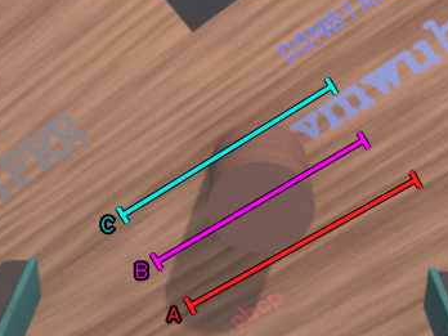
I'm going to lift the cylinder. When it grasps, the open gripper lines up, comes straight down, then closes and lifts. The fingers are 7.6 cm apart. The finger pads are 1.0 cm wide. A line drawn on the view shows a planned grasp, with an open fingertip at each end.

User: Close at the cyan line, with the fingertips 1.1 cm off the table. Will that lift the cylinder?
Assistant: No.
